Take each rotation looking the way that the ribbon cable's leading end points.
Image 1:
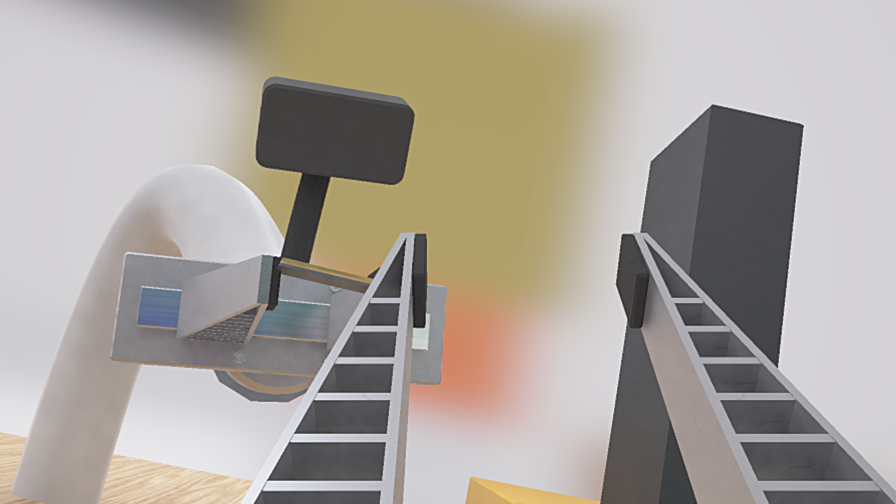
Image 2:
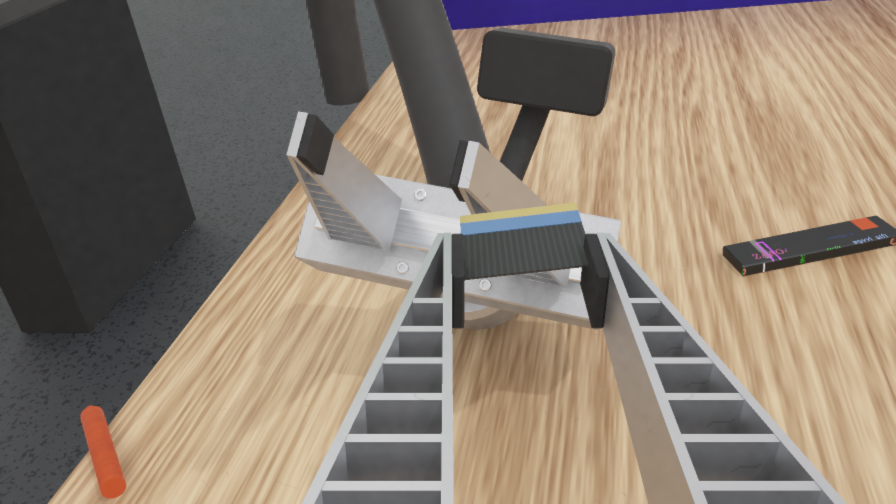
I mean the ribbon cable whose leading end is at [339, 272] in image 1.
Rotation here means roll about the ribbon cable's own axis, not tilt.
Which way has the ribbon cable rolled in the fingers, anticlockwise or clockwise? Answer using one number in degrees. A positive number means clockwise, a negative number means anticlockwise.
-7
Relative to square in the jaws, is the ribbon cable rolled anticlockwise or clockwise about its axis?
anticlockwise
